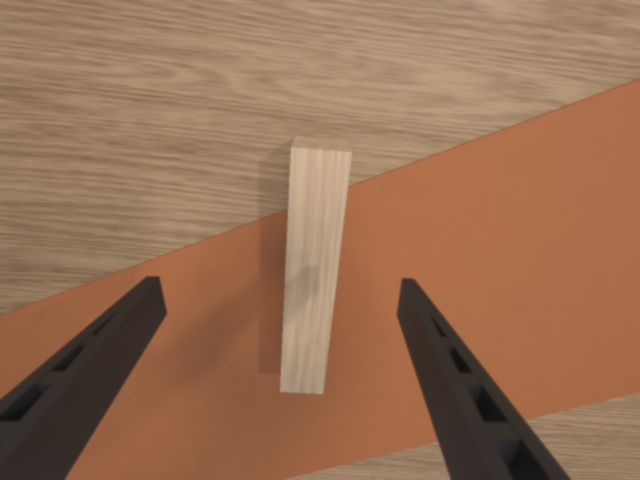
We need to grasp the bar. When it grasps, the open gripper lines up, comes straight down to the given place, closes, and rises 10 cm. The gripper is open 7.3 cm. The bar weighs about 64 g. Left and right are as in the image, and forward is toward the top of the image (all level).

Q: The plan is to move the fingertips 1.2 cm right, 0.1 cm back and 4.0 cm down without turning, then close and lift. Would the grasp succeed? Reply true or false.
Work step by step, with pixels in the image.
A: Open fingertips: [231, 242] and [404, 244]
Their height above the table: 4.2 cm
Way in: clear.
Between the pads: nothing. They close 1.1 cm short of it.
Answer: false
